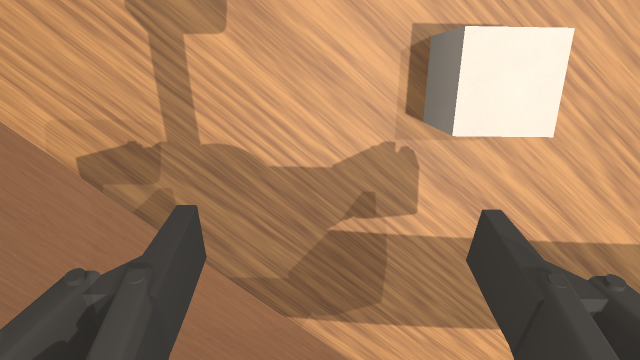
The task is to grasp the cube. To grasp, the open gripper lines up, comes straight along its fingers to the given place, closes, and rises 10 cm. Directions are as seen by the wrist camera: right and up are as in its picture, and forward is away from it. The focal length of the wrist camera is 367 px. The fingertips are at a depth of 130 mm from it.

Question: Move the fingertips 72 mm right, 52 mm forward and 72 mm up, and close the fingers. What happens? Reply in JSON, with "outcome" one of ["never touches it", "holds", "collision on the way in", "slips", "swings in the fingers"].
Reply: {"outcome": "holds"}

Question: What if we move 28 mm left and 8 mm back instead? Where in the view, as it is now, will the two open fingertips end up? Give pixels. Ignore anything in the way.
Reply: (110, 236) and (400, 240)

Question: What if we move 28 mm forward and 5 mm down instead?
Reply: (223, 234) and (446, 237)

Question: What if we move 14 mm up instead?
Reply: (200, 193) and (472, 198)

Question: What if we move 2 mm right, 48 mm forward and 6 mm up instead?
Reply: (238, 205) and (436, 208)

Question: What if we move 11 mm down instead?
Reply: (203, 265) and (474, 268)

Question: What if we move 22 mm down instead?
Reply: (202, 296) and (473, 298)

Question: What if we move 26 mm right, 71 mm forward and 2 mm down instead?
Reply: (291, 217) and (466, 220)
